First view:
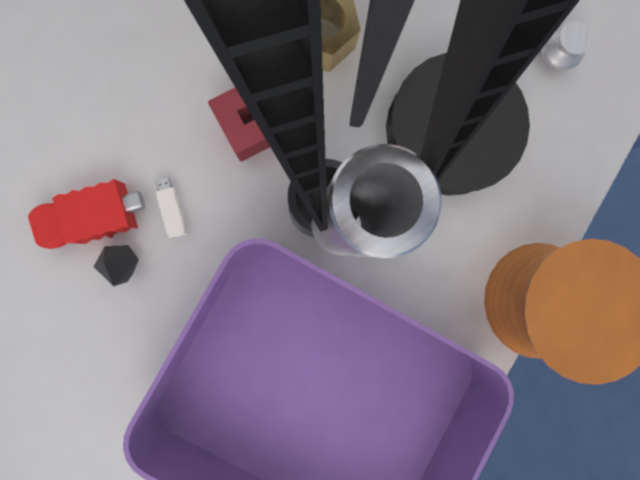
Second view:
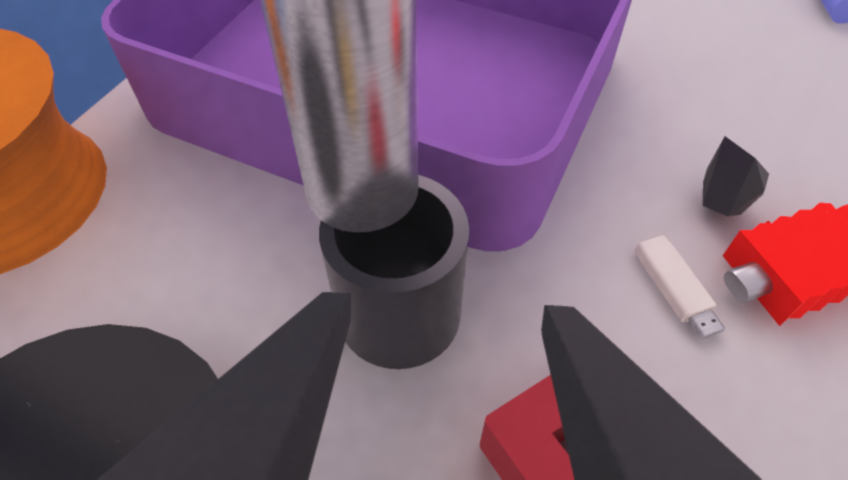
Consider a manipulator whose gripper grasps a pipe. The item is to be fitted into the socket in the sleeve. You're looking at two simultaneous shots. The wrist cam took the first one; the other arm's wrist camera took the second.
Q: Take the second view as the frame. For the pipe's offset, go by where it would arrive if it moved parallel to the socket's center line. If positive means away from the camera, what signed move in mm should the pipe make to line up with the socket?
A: -14.4 mm
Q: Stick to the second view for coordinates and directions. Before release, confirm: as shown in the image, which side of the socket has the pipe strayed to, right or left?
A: Left
